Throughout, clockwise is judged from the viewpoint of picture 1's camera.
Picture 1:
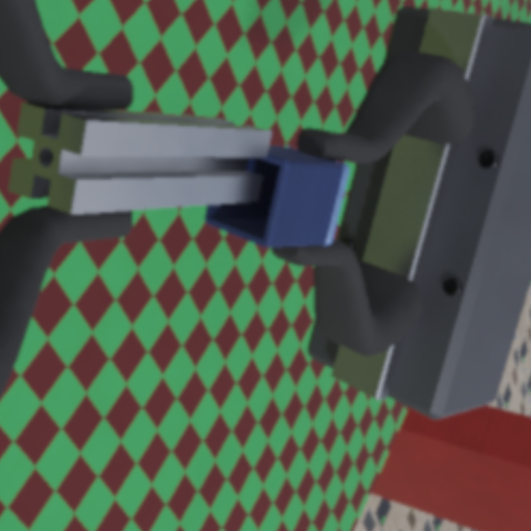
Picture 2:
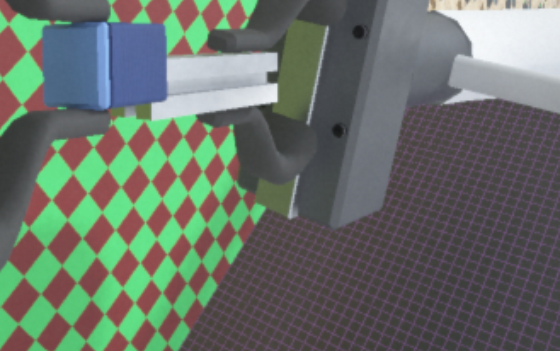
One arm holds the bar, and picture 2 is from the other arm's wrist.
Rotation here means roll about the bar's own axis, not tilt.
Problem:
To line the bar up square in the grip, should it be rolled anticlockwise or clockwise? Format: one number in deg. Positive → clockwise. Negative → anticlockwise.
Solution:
-13

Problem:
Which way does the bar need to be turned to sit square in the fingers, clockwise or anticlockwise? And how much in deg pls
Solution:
Anticlockwise, 13°
